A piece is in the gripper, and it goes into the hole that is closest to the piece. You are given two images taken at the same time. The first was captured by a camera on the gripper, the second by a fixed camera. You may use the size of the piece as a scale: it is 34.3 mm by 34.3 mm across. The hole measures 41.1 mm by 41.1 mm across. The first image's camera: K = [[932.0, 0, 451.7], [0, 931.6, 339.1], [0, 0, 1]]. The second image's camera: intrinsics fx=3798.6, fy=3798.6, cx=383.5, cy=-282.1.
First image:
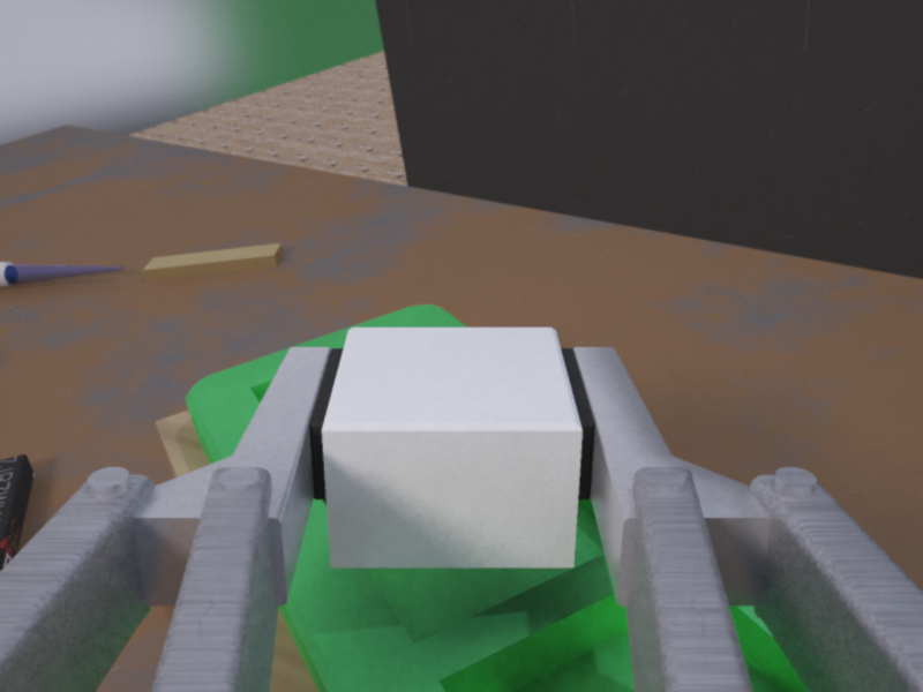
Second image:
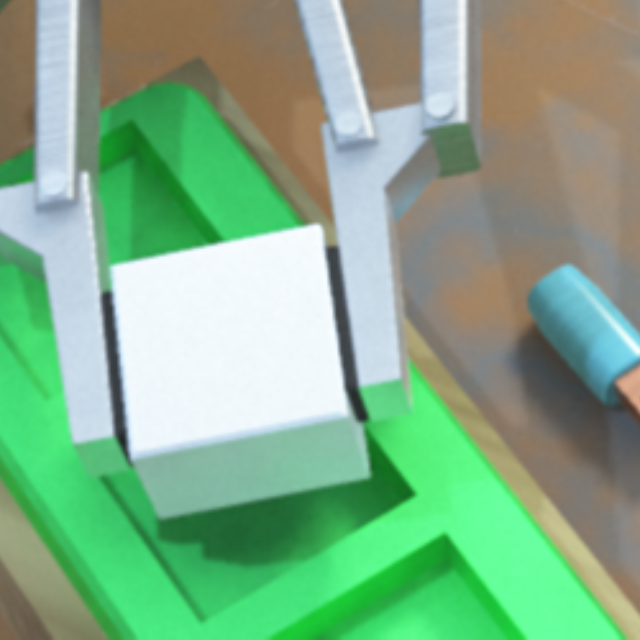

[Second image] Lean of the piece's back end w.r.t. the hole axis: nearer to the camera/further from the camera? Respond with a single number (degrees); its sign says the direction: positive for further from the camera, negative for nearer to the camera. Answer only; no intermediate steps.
-5

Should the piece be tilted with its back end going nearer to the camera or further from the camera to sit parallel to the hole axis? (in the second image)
Further

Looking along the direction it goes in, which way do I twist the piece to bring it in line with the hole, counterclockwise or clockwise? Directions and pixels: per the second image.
Twist it 26° counterclockwise.

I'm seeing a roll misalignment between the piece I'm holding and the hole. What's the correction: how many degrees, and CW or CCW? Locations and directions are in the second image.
26° CCW

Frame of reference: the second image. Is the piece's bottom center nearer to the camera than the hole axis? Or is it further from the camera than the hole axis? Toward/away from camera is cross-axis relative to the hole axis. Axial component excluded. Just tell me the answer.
Further

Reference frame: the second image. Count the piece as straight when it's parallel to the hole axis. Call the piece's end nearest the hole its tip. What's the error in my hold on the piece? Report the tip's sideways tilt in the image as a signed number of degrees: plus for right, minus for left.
8°

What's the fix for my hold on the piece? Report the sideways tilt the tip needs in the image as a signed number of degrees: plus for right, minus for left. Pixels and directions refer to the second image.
-8°

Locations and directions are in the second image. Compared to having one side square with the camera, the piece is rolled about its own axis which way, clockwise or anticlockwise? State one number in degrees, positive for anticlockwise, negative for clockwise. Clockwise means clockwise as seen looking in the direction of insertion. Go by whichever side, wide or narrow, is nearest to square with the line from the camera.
-14

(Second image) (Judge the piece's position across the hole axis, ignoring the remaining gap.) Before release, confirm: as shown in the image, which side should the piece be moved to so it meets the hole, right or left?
Left

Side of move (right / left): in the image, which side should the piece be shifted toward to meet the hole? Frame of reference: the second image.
Left

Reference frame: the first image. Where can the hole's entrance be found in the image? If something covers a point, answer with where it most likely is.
[475, 514]

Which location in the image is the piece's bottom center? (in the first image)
[452, 504]

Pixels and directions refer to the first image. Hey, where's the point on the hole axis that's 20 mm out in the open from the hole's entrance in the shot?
[458, 414]

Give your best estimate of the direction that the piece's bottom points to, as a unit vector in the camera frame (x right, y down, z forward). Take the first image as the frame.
[0.00, 0.92, 0.39]

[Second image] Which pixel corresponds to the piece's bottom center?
[253, 404]

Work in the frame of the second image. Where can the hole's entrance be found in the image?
[242, 465]

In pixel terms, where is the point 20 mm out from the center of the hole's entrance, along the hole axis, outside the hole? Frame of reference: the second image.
[235, 399]

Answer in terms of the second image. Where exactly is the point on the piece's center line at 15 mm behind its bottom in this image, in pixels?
[236, 362]

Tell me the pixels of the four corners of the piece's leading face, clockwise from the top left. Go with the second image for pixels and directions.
[145, 335], [339, 296], [365, 475], [165, 515]

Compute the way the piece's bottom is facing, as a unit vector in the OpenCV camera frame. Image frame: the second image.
[0.16, 0.59, 0.79]

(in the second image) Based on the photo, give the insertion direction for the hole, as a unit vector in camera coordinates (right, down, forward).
[0.03, 0.67, 0.74]

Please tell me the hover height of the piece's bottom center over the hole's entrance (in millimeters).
7.5

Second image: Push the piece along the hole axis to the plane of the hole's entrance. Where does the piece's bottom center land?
[256, 428]

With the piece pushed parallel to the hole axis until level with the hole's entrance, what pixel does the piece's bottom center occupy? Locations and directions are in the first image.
[458, 541]
